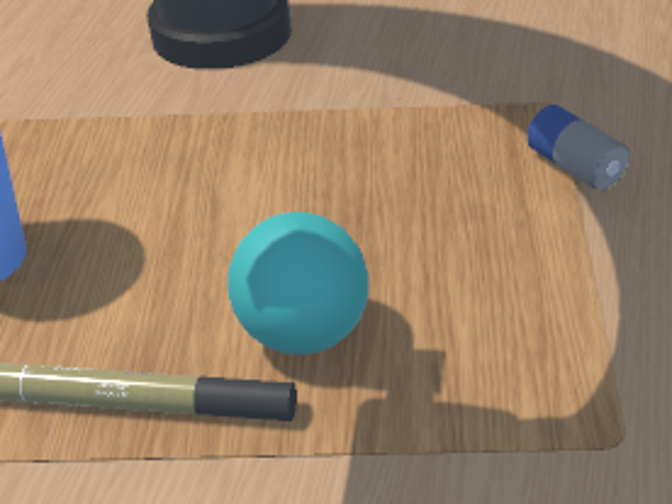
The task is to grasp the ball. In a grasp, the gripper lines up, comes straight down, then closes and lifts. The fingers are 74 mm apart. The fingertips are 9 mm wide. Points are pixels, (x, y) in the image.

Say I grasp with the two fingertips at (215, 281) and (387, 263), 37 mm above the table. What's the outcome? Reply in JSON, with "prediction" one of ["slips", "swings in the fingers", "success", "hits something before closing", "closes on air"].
{"prediction": "success"}
